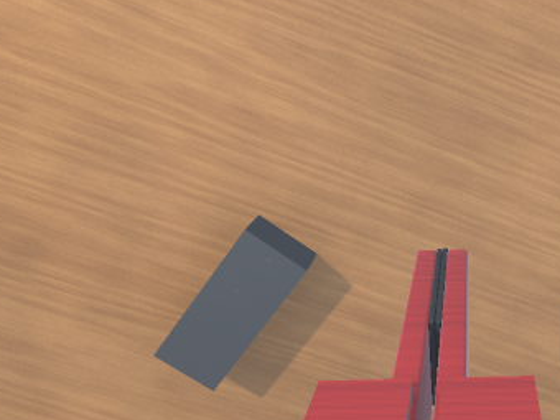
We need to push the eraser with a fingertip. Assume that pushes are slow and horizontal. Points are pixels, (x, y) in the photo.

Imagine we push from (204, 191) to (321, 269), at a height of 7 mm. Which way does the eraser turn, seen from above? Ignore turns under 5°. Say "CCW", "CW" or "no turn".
CW
